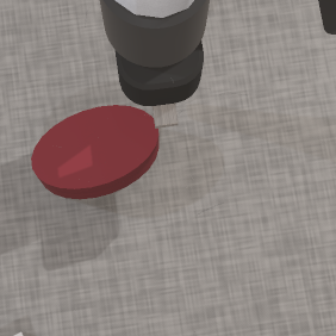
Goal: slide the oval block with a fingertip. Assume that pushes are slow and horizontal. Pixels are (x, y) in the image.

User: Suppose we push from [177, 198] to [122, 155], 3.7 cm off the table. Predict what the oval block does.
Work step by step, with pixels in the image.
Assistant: In the image, it goes mostly left.
The center of mass is at [97, 153]. Projected to the push's height, it's at [95, 148].
The push's line passes above the center of mass.
Pushing left, above the center of mass, turns it counterclockwise.
Answer: It slides, and turns counterclockwise by about 10° (seen from above).
